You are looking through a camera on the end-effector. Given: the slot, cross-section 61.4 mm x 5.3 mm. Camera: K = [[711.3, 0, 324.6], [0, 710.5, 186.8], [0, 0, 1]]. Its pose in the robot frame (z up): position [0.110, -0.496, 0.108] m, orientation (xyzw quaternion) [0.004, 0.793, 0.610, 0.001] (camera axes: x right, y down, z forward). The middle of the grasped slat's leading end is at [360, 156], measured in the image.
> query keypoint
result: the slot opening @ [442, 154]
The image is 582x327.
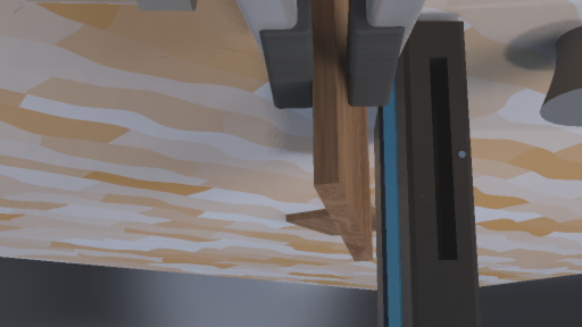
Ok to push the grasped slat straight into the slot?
No. Swing the grasped slat's tail end 10° right, pivoting on its leading end. Move the grasped slat 22.3 mm right and 9.2 mm away from the camera. Then push it straight in.
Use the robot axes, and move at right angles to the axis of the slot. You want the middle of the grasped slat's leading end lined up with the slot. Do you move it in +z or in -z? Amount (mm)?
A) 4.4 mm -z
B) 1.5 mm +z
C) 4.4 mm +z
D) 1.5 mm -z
D
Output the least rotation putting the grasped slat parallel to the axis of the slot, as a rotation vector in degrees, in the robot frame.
[-5, 0, -9]
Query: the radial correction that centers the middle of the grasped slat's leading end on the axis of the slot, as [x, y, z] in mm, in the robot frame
[-24.1, 0.0, -1.5]
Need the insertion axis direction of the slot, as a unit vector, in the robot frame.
[0.00, 1.00, 0.00]
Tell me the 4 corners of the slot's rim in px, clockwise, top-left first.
[429, 57], [447, 57], [457, 259], [438, 259]
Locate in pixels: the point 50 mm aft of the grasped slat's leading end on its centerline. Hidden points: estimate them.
[332, 72]
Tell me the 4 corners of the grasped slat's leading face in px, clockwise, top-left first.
[348, 63], [365, 61], [373, 260], [354, 261]
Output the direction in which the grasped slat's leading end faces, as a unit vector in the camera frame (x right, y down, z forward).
[0.17, 0.33, 0.93]
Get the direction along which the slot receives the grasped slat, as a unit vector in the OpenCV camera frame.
[0.01, 0.26, 0.97]
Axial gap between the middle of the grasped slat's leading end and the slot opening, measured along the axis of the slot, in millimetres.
3.1 mm
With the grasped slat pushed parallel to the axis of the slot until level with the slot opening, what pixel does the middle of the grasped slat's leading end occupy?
[359, 160]
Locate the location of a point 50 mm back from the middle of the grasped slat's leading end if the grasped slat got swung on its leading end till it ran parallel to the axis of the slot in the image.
[369, 88]
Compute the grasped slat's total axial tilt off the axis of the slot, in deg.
10°
